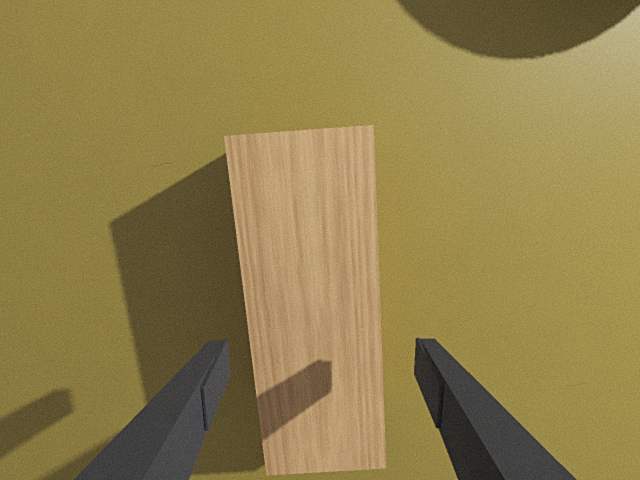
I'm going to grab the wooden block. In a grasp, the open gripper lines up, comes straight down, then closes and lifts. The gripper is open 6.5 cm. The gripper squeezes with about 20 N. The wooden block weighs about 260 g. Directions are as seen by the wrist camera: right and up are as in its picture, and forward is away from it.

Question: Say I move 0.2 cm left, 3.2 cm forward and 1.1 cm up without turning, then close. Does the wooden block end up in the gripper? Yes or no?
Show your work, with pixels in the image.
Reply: Open fingertips: (241, 309) and (391, 308)
Their height above the table: 4.4 cm
Way in: clear.
The fingers overlap it by 0.9 cm from their tips.
Width at the pads: 5.5 cm
Once gripped, the pads press on it head-on.
Weight: about 260 g
Center of mass: (314, 295), 0.2 cm horizontally from the middle of where it's gripped
The pads can hold that.
Answer: Yes

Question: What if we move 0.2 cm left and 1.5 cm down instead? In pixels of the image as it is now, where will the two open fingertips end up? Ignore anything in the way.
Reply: (224, 400) and (409, 398)

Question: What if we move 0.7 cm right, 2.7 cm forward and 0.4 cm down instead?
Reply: (262, 346) and (416, 345)
